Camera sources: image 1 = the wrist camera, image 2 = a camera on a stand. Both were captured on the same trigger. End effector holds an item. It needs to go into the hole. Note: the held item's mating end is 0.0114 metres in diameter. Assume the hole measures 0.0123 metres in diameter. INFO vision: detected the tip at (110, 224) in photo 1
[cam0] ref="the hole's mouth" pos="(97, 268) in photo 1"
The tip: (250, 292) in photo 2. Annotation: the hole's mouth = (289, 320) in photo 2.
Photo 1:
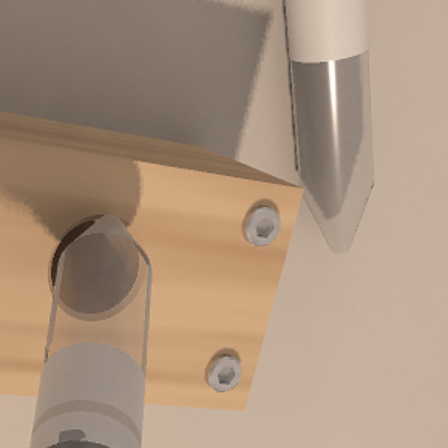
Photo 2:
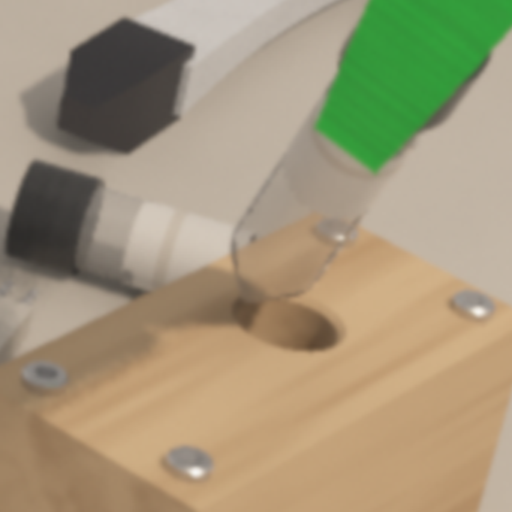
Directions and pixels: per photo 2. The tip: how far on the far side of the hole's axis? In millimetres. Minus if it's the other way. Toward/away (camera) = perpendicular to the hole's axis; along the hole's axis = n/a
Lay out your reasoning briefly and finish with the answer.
Photo 2: tip at (250, 292), hole at (289, 320)
Photo 1: tip at (110, 224), hole at (97, 268)
Let g be the gap along the axis, d the offset away from photo 2's camera, and s the offset to the right in photo 2
s ≈ -5.2 mm
In photo 2 it looks 2.1 mm out along the axis: 0.88 g + 0.48 d = 2.1
In photo 1 it looks -5.4 mm across the axis (down is positive): -0.8 d + 0.6 s = -5.4
Solving: g = 0.8 mm, d = 2.8 mm
=> 2.8

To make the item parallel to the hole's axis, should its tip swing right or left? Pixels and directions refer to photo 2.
Right

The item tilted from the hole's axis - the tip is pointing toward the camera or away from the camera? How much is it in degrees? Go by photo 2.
Away, 31°

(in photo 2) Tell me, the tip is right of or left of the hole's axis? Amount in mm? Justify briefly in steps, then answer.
Tip at (250, 292), hole at (289, 320)
Gap along the axis ≈ 0.9 mm
Pushed straight in, it lands at (248, 298)
Its miss has a component of 44.4 px left
Scale that way ≈ 8.49 px/mm
Offset = 44.4 / 8.49 = 5.2 mm
=> Left, 5.2 mm

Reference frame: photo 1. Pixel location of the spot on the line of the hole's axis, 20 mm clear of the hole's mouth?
(166, 315)

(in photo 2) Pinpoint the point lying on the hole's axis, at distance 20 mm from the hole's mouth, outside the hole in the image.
(325, 171)

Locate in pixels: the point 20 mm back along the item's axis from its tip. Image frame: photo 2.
(303, 215)

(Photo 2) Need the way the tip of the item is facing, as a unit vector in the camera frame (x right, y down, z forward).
[-0.26, 0.48, 0.84]

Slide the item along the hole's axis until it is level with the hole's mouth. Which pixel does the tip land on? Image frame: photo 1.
(107, 222)

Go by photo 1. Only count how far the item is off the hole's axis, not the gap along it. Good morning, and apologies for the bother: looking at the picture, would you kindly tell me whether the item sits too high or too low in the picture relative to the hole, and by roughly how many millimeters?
Too high, by 5.8 mm

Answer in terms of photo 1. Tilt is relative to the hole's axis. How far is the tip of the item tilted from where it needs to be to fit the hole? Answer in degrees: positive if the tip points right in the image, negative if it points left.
+26°

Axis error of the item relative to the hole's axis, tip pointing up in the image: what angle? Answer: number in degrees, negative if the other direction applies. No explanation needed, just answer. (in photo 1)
19

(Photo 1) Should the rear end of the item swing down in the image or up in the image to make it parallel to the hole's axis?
Up
